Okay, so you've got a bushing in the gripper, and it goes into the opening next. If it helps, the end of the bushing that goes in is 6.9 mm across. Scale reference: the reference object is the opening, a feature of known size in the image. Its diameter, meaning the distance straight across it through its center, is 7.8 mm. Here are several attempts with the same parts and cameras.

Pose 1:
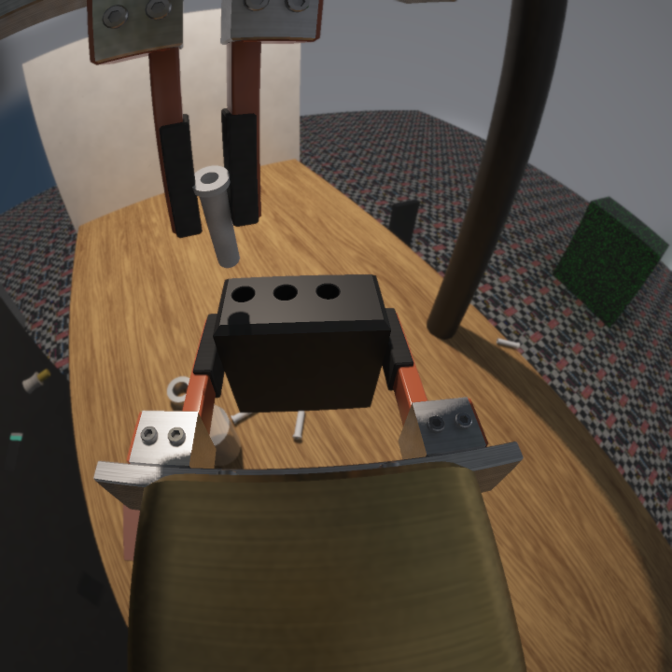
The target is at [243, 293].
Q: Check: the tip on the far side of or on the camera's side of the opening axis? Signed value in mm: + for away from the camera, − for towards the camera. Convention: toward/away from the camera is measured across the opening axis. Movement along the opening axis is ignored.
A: -0.6
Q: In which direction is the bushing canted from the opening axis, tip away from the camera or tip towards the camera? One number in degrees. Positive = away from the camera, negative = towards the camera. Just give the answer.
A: 18

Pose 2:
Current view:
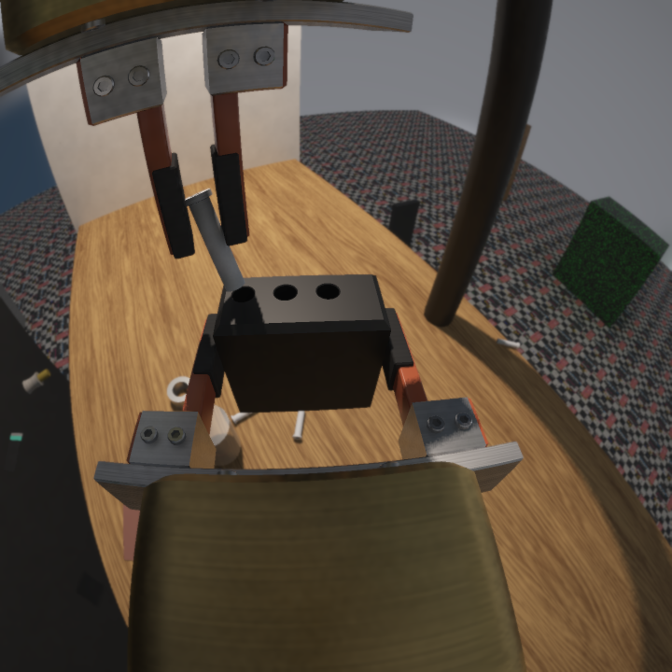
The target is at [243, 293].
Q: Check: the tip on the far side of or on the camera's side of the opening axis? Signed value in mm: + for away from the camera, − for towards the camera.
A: -0.2
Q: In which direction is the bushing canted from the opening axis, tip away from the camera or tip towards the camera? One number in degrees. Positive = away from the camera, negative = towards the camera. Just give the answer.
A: -19

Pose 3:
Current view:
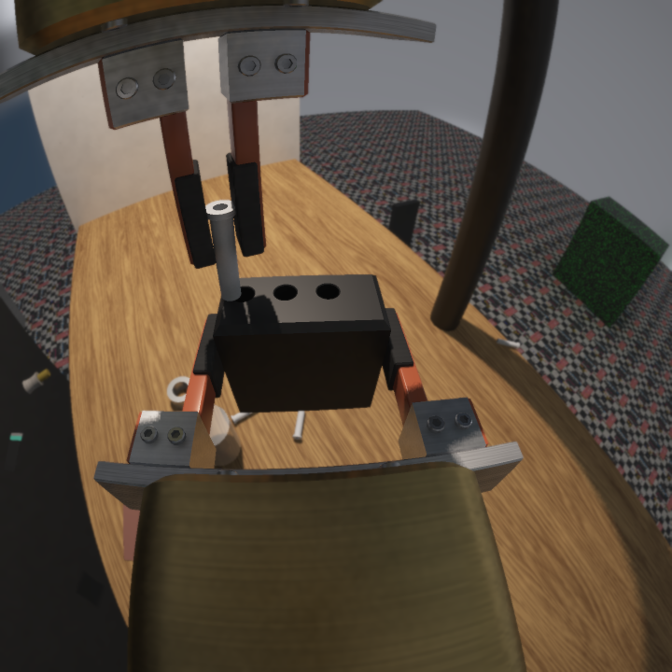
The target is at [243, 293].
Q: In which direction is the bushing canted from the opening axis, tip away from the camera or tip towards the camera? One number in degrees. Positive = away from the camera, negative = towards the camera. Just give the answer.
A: 0

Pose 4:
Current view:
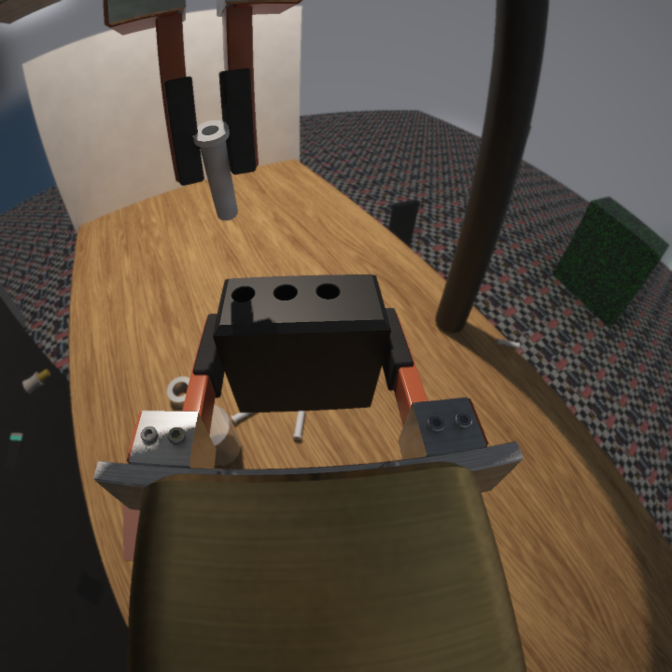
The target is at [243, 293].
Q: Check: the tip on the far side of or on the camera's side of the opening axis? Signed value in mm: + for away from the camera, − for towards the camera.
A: 11.7
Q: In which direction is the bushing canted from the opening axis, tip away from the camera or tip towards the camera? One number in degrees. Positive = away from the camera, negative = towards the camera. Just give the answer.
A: 21
